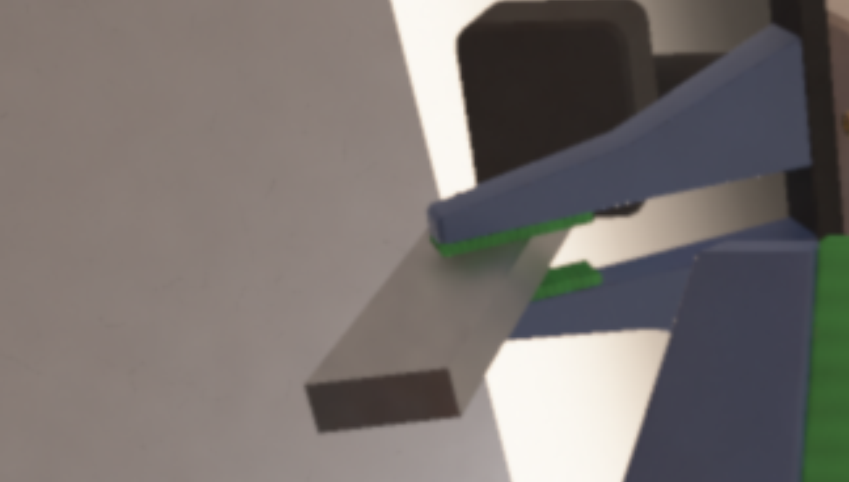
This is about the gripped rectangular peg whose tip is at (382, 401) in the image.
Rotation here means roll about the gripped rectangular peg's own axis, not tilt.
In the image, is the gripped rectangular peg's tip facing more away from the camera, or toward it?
toward
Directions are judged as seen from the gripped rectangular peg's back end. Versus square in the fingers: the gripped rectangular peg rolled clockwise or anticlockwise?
clockwise
